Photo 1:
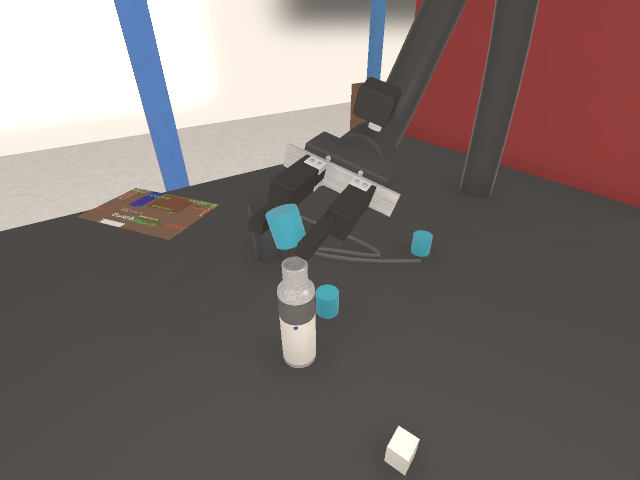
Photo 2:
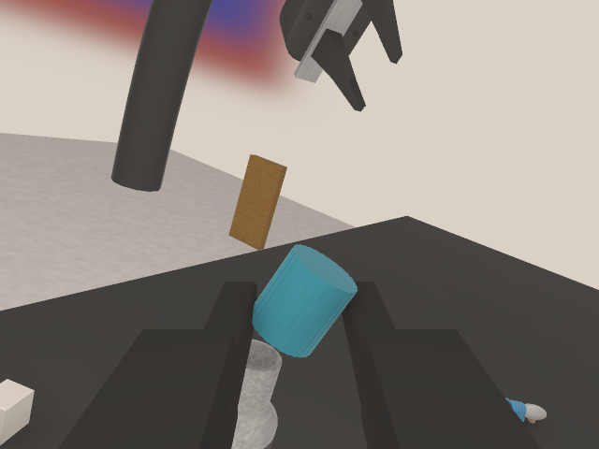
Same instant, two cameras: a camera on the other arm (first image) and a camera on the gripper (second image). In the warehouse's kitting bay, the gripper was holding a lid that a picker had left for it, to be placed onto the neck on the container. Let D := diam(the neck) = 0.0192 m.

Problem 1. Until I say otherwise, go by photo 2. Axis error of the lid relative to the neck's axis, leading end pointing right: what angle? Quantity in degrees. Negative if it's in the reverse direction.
-17
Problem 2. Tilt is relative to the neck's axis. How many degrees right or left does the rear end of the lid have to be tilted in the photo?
17° left.
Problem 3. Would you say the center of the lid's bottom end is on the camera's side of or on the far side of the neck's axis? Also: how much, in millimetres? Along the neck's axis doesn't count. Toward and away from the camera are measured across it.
6 mm to the camera's side
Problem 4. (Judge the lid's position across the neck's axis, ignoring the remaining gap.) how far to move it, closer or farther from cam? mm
farther, 6 mm
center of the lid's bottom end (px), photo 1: [291, 241]
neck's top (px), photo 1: [294, 263]
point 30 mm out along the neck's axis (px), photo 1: [292, 229]
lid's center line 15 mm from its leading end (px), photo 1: [285, 223]
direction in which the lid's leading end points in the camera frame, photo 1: [0.26, 0.88, 0.40]
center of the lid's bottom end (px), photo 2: [280, 330]
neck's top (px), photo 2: [255, 353]
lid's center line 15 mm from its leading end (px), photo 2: [306, 294]
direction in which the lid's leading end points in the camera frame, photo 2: [-0.55, 0.80, 0.23]
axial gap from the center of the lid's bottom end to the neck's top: 14 mm
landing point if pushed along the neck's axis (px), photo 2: [268, 368]
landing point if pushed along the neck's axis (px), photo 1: [292, 257]
